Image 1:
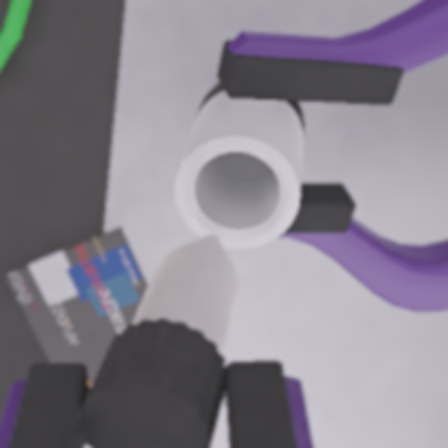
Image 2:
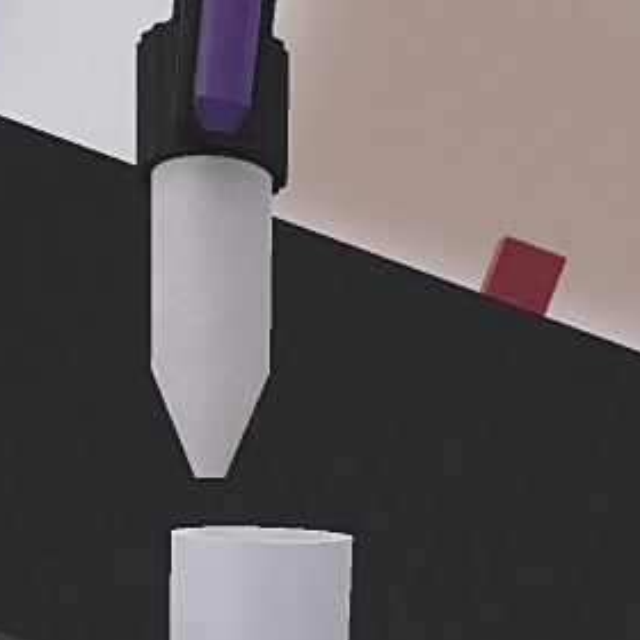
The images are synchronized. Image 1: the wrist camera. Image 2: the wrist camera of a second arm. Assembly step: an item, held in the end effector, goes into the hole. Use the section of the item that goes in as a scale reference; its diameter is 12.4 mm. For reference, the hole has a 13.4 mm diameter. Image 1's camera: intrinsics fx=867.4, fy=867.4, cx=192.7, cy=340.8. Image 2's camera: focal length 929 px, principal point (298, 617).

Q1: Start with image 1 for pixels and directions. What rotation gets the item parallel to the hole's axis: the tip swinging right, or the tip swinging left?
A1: left
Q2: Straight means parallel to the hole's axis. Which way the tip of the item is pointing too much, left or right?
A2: It points too much to the right.
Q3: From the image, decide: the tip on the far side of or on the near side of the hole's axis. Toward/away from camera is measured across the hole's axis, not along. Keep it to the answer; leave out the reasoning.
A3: far side
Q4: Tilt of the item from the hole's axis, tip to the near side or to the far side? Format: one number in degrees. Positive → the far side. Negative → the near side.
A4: -1
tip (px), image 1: (211, 243)
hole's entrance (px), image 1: (236, 195)
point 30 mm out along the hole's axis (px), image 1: (214, 307)
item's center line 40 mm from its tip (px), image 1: (149, 419)
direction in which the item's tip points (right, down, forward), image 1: [0.19, -0.60, 0.78]
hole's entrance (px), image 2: (262, 534)
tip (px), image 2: (209, 477)
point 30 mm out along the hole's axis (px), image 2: (270, 234)
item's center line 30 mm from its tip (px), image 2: (212, 183)
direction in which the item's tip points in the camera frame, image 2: [-0.02, 0.99, 0.11]
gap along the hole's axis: 6 mm
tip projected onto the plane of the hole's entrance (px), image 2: (208, 530)
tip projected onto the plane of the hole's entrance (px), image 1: (215, 224)
